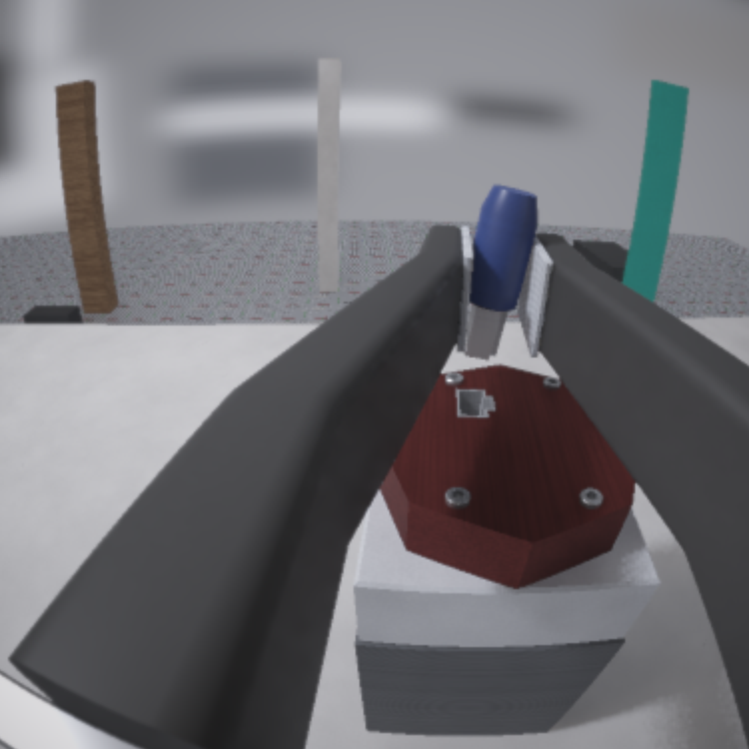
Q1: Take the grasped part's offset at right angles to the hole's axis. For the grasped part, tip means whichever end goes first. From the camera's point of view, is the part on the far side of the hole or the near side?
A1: The far side

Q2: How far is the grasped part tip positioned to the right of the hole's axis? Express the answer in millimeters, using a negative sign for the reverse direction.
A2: -0.7

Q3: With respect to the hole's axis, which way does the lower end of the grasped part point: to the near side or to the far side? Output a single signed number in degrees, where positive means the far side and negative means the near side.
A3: -3.9

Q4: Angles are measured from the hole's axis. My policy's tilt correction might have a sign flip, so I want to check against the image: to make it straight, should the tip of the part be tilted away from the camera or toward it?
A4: The tip should be tilted away from the camera.

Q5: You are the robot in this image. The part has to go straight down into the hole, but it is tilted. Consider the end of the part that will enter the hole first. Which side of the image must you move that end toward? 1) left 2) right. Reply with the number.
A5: 2
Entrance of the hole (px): (471, 402)
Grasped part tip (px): (475, 349)
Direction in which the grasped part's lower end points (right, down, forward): [-0.19, 0.92, 0.35]
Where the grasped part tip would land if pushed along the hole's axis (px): (470, 392)
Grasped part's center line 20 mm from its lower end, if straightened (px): (482, 281)
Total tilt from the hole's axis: 8.5 degrees
